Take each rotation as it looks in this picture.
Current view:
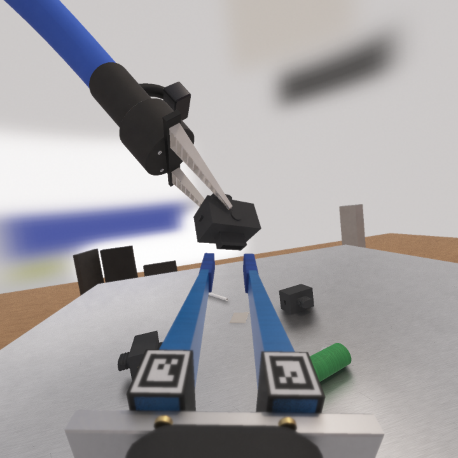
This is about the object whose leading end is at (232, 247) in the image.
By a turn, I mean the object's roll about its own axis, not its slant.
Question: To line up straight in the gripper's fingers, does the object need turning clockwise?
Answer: no

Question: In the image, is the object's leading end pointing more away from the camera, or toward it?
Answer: toward
